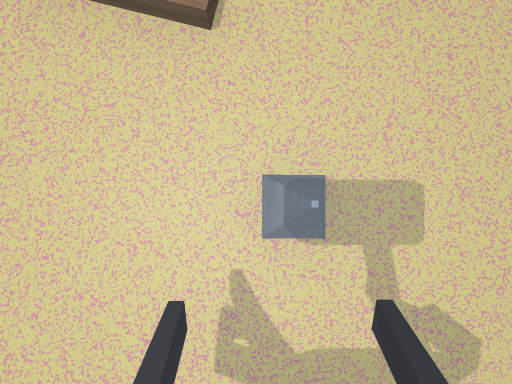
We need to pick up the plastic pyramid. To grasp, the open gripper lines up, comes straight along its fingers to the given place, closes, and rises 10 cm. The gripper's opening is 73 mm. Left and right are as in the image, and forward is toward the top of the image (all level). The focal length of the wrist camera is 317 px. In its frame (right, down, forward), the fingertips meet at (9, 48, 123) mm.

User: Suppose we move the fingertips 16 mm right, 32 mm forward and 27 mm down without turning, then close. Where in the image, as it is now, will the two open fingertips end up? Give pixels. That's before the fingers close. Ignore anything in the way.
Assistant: (231, 229) and (382, 228)

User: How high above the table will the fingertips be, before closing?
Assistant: 43 mm

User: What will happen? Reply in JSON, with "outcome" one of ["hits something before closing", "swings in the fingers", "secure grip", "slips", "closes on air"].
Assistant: {"outcome": "secure grip"}

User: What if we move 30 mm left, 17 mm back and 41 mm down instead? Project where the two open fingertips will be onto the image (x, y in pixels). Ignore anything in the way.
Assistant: (143, 323) and (285, 322)

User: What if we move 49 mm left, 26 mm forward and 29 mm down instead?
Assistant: (97, 240) and (248, 239)
